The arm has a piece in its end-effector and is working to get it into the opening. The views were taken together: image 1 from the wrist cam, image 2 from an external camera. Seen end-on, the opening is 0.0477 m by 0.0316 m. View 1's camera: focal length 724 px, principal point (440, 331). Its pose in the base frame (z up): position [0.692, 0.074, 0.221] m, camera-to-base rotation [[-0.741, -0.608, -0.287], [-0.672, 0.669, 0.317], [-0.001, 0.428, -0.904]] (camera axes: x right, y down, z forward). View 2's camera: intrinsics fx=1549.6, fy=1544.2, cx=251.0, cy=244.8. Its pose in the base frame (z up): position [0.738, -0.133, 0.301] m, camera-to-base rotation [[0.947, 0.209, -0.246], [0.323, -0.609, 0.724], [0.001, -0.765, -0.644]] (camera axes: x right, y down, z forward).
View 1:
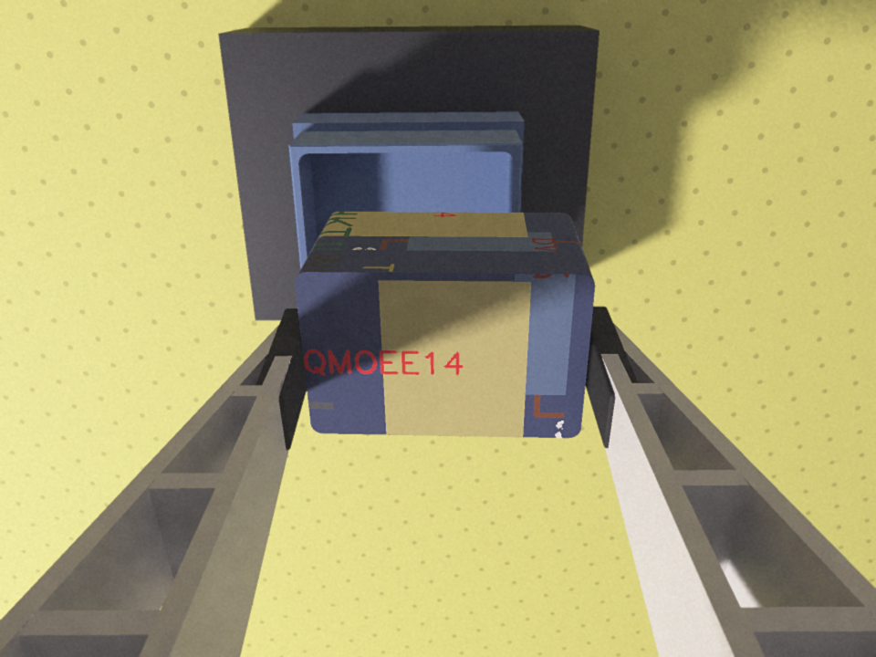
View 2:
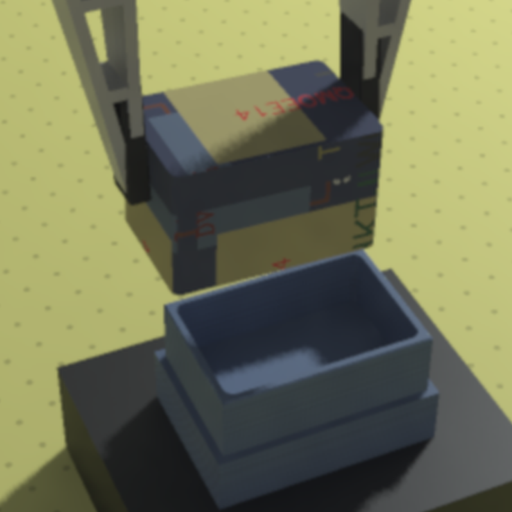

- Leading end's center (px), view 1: (449, 285)
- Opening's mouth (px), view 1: (407, 222)
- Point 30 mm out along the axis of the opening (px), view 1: (401, 267)
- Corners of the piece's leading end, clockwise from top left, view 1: (328, 211), (573, 212), (562, 354), (339, 351)
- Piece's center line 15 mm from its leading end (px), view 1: (447, 319)
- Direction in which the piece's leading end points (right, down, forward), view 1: [0.04, -0.46, 0.89]
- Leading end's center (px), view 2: (248, 230)
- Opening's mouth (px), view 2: (296, 320)
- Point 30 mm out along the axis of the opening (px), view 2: (299, 218)
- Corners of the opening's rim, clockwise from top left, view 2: (173, 306), (358, 252), (422, 335), (227, 396)
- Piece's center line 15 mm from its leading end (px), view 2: (250, 174)
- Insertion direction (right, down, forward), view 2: [0.00, 0.76, 0.64]
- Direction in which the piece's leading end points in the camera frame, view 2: [-0.02, 0.80, 0.60]
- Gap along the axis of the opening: 25 mm
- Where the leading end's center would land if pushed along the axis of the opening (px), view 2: (248, 316)
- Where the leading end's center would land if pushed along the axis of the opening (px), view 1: (448, 245)
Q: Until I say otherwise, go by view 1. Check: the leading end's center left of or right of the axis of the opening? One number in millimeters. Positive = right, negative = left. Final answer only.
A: 10
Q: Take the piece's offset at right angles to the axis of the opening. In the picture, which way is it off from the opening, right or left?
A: right
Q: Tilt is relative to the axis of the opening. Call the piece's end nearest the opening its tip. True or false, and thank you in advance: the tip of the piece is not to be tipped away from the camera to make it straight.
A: False
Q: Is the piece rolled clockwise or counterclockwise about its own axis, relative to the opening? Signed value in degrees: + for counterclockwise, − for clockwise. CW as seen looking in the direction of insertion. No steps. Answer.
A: 0
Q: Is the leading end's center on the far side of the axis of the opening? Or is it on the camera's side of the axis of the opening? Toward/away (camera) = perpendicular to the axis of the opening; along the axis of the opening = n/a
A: Far side
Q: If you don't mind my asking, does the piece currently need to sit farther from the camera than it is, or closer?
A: closer
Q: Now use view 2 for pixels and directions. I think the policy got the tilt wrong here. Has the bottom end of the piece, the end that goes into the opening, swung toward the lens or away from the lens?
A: toward
